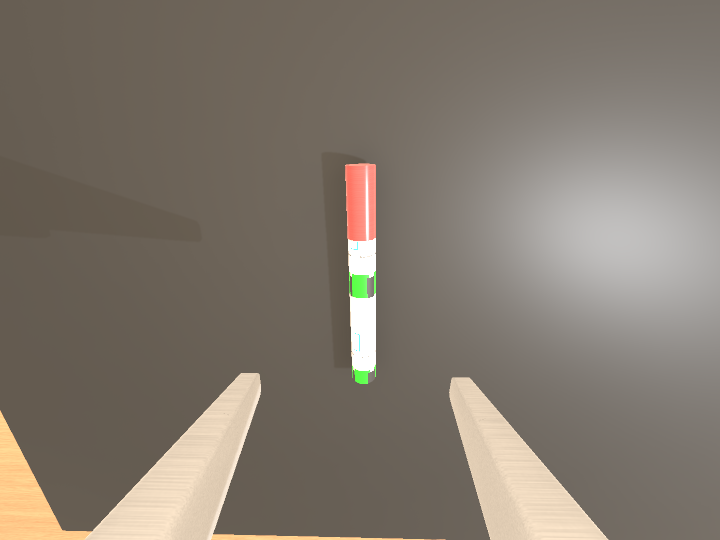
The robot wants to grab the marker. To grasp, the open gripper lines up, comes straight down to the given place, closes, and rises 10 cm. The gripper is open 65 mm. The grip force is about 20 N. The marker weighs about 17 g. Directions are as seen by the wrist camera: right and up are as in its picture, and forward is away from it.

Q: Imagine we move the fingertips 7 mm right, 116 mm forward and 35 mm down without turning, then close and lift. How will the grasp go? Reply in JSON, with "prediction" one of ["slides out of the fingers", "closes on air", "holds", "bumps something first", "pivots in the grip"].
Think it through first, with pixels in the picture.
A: Open fingertips: (321, 373) and (413, 375)
Their height above the table: 6 mm
Way in: clear.
The fingers overlap it by 10 mm from their tips.
Width at the pads: 15 mm
Once gripped, the pads press on it head-on.
Weight: about 17 g
Center of mass: (362, 283), 70 mm horizontally from the middle of where it's gripped
The pads can hold that.
Answer: {"prediction": "holds"}
